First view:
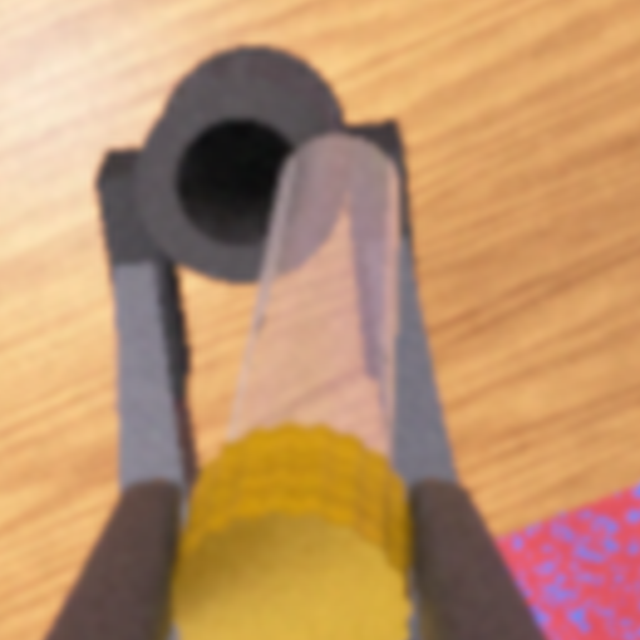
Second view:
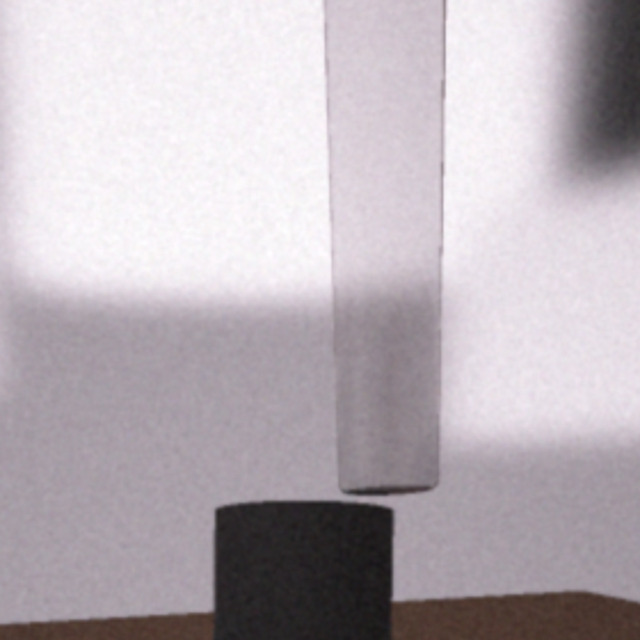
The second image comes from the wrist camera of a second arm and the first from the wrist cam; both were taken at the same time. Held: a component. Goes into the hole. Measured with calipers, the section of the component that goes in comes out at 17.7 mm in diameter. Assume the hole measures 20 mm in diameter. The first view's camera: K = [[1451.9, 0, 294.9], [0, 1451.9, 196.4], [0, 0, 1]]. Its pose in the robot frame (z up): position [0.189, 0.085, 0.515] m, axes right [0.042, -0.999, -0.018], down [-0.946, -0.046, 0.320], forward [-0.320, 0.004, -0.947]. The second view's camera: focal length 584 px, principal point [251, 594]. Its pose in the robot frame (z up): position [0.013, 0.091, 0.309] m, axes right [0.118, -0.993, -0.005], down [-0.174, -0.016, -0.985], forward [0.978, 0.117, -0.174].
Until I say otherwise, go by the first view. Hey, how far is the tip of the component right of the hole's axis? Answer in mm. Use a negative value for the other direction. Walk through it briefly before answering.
Tip at [340, 187], hole at [240, 182]
Gap along the axis ≈ 4.0 mm
Pushed straight in, it lands at [339, 182]
Its miss has a component of 99.1 px right
Scale that way ≈ 6.57 px/mm
Offset = 99.1 / 6.57 = 15.1 mm
Answer: 15.1
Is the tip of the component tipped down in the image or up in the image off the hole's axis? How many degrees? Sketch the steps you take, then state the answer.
Tip at [340, 187]
50 mm back along its center line: [319, 359]
If it were straight, that would be at [348, 258]
The difference has a component of 104.4 px down in the image
At about 8.32 px/mm, that's 104.4 / 8.32 = 12.5 mm
Its back end leans asin(12.5 / 50) = 14° that way, so its tip points up in the image
Answer: 14 degrees up
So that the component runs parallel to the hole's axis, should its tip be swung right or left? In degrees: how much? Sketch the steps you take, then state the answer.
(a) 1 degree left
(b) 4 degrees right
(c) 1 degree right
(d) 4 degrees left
Tip at [340, 187]
50 mm back along its center line: [319, 359]
If it were straight, that would be at [348, 258]
The difference has a component of 28.1 px left
At about 8.56 px/mm, that's 28.1 / 8.56 = 3.3 mm
Its back end leans asin(3.3 / 50) = 4° that way, so its tip points right
Answer: d
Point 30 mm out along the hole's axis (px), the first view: [229, 219]
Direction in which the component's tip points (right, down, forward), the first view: [0.08, -0.41, 0.91]
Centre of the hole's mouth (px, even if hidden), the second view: [303, 512]
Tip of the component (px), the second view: [387, 490]
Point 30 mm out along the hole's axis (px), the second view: [305, 345]
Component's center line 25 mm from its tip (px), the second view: [386, 340]
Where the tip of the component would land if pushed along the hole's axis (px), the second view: [387, 512]
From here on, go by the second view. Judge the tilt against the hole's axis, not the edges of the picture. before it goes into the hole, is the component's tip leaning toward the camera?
no
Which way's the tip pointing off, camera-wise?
Away from the camera.
